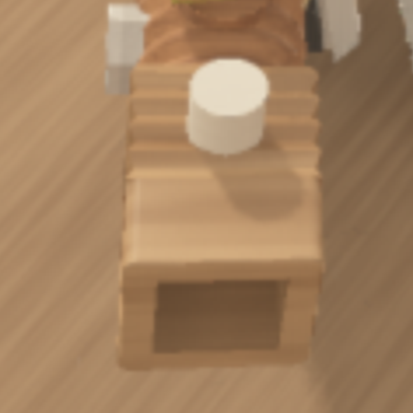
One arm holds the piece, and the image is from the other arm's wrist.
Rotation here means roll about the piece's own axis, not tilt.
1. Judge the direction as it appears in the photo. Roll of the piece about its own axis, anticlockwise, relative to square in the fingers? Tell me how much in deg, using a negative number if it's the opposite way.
-11

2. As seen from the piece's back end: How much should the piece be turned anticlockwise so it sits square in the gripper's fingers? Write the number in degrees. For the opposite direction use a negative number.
-11

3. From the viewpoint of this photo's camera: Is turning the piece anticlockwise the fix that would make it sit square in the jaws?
Yes
